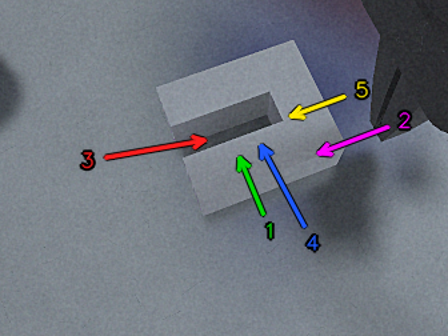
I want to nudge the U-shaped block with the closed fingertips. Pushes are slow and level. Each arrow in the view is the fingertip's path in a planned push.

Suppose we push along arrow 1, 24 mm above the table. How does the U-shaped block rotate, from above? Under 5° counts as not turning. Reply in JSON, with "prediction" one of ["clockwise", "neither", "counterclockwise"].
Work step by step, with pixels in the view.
The push goes from [263, 214] to [239, 158].
In the view, it goes mostly up.
The center of mass is at [253, 125].
The push's line passes left of the center of mass.
Pushing up, left of the center of mass, turns it clockwise.
Answer: {"prediction": "clockwise"}
